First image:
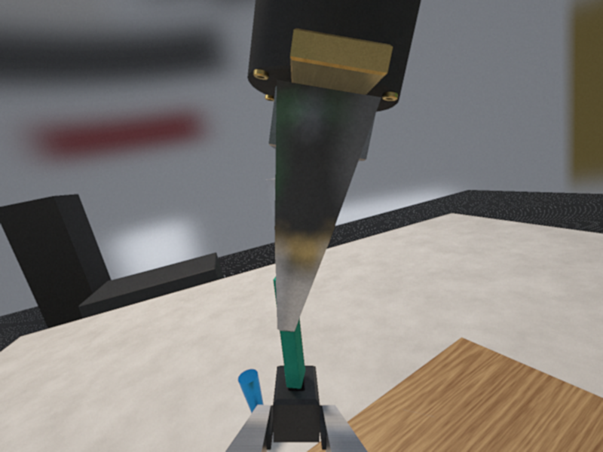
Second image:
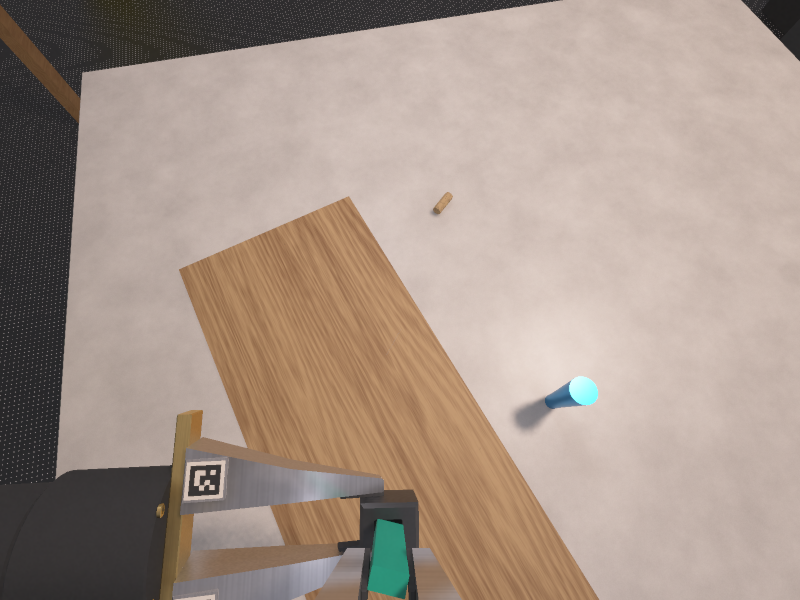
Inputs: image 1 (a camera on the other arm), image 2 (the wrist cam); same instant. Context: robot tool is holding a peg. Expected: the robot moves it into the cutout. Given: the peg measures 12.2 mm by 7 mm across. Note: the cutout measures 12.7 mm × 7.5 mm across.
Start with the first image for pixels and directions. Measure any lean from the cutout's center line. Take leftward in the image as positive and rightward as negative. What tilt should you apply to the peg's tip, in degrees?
5.7°
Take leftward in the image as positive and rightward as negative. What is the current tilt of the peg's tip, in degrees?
-5.7°
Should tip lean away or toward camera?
toward
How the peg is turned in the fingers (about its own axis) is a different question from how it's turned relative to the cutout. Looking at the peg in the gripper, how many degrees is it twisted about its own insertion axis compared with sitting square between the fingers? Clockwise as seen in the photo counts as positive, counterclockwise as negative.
12.4°
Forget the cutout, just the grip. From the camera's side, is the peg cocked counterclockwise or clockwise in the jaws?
clockwise
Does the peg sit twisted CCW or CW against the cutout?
It sits twisted 12.6° CW.
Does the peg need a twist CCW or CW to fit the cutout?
It needs a 12.6° twist CCW.
